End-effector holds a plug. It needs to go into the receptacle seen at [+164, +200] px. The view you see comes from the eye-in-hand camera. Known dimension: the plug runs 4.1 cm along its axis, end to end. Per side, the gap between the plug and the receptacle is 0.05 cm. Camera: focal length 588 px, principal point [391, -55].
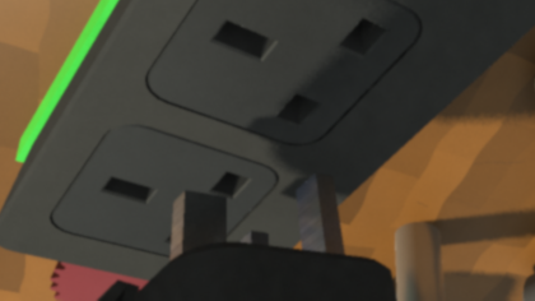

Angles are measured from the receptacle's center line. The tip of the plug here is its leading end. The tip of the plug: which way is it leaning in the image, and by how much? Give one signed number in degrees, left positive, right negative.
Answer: 8°

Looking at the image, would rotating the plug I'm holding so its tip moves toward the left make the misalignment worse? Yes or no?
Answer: Yes

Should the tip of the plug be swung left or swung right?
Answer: It should be swung right.

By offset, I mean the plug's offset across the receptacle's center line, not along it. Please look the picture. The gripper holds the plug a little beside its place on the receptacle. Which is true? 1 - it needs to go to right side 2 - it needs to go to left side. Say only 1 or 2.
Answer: 2

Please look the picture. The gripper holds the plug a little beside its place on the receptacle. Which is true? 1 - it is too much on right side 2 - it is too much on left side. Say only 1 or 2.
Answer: 1

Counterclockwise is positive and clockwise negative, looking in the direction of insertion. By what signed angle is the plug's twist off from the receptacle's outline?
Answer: -3°

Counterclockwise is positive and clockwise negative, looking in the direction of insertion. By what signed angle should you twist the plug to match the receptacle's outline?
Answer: +3°

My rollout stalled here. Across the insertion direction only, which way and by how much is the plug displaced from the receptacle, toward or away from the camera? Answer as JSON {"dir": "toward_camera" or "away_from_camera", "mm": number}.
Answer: {"dir": "toward_camera", "mm": 18.1}

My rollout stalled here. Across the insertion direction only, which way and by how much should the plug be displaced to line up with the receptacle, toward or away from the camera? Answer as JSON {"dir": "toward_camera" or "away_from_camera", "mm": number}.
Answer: {"dir": "away_from_camera", "mm": 18.1}

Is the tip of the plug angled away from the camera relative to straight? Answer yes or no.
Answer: no
